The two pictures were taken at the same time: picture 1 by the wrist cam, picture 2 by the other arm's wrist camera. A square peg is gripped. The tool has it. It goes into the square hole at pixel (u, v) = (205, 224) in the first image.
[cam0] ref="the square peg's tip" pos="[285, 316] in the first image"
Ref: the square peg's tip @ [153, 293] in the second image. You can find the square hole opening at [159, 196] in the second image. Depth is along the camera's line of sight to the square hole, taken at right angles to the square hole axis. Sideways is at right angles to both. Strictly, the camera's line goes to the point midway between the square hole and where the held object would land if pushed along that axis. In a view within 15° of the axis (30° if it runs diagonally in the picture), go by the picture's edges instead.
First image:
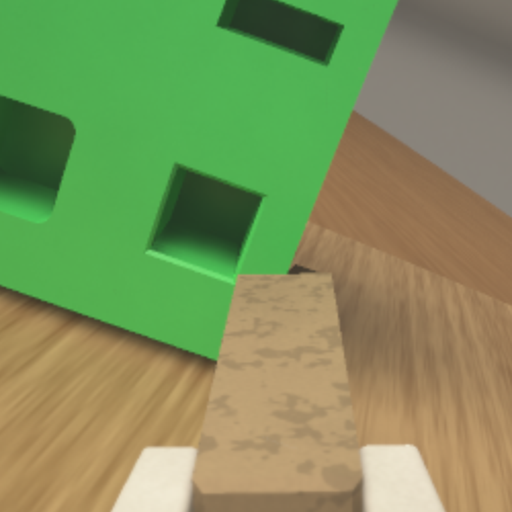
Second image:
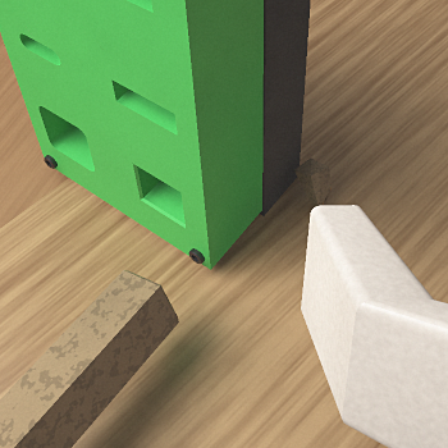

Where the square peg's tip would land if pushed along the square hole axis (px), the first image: [287, 273]
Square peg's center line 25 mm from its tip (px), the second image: [101, 350]

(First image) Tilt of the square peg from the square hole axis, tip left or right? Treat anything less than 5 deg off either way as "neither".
neither
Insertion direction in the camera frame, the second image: [0.63, -0.63, 0.47]
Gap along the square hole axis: 2.9 cm
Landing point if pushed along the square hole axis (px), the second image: [207, 232]
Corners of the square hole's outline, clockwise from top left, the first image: [177, 167], [263, 197], [232, 280], [148, 250]
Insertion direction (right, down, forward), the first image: [-0.07, -0.38, 0.92]

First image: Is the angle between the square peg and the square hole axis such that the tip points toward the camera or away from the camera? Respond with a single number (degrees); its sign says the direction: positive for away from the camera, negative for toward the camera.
1

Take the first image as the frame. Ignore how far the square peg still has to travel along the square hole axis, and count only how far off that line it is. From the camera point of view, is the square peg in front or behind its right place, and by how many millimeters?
Behind, 7 mm

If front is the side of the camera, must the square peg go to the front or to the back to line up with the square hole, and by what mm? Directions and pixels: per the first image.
To the front, 7 mm.
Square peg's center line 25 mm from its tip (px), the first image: [283, 363]
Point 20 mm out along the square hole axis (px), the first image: [194, 246]

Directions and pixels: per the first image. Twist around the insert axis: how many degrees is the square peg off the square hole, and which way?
21°, counterclockwise

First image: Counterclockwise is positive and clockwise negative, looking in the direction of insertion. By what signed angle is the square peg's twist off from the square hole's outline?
+21°

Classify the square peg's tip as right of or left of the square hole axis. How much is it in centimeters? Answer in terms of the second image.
2.1 cm right
